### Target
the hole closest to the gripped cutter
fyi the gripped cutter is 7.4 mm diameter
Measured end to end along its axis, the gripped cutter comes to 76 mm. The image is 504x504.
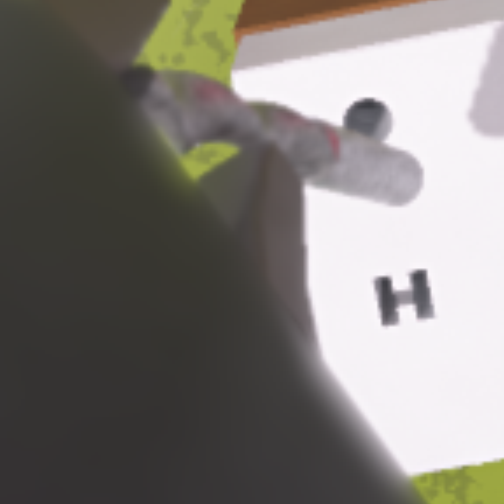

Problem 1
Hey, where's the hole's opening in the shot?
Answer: (368, 122)
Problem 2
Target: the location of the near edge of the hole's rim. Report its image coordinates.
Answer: (366, 98)
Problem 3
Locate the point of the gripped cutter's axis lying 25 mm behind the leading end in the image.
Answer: (333, 158)
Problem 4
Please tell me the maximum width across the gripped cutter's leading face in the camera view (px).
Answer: 46
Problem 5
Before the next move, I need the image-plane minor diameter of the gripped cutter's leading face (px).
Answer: 43
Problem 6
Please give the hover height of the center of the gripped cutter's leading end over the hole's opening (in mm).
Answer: 31.3
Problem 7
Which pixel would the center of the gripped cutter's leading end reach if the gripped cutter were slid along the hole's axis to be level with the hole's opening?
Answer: (392, 105)
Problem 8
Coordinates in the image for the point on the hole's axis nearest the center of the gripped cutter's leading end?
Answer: (370, 197)
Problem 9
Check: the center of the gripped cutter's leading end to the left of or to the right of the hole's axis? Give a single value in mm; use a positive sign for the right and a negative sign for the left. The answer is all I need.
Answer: 3.8
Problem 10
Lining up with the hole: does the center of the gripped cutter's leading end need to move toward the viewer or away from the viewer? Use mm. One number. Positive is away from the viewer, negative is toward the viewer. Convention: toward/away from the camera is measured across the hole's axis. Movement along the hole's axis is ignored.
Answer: 2.4
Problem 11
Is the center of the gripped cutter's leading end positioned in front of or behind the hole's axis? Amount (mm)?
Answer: 2.4 mm in front
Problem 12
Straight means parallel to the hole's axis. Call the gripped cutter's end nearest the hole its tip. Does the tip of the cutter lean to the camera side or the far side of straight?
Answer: It leans to the far side, by 27°.
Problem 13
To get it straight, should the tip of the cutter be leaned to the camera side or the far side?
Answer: Lean it 27° to the camera side.
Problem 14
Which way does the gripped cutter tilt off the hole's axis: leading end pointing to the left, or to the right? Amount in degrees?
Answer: 17 degrees right
